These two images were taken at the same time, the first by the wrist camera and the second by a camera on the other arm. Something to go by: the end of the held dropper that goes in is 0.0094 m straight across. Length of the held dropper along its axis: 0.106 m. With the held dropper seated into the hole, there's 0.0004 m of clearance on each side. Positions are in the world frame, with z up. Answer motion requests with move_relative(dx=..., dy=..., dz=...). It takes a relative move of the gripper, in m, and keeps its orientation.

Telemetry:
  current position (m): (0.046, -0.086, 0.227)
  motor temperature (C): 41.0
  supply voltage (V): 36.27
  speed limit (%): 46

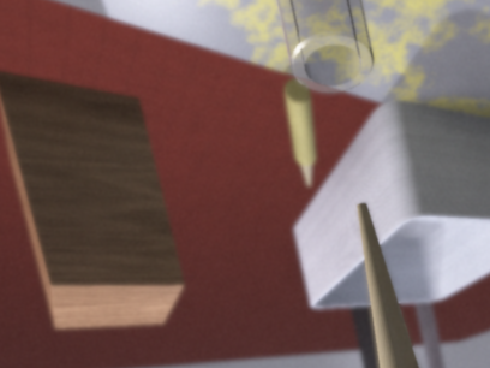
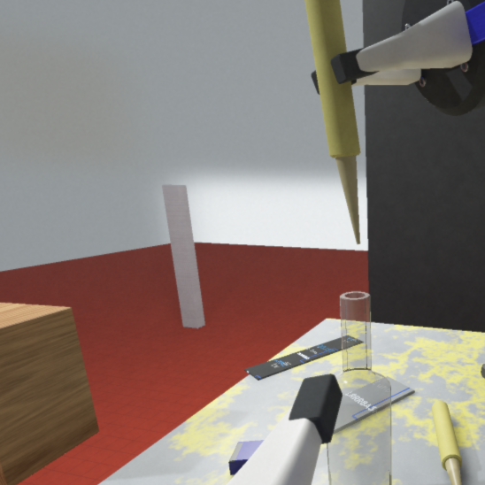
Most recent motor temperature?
41.0 C
